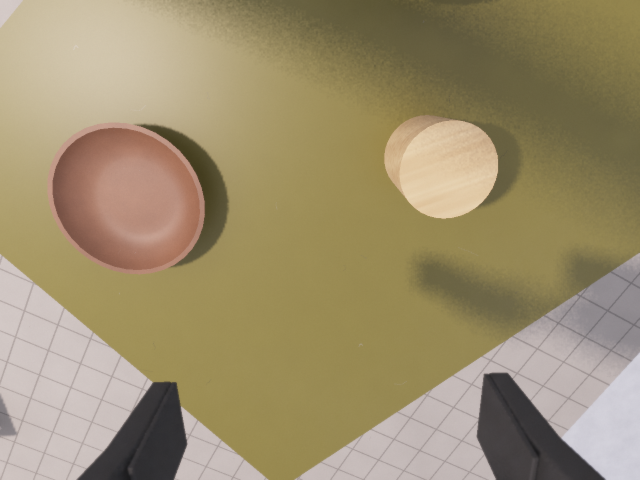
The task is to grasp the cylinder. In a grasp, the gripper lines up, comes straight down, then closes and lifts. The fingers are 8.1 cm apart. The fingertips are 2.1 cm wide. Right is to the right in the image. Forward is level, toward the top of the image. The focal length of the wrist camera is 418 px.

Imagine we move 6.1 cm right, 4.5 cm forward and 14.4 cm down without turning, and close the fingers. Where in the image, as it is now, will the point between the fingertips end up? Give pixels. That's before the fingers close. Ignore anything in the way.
(433, 161)

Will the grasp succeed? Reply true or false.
true

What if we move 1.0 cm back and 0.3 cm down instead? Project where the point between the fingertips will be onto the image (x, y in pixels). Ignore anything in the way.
(329, 430)

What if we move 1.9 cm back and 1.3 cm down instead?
(328, 427)

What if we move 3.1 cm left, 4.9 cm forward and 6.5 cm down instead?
(246, 184)
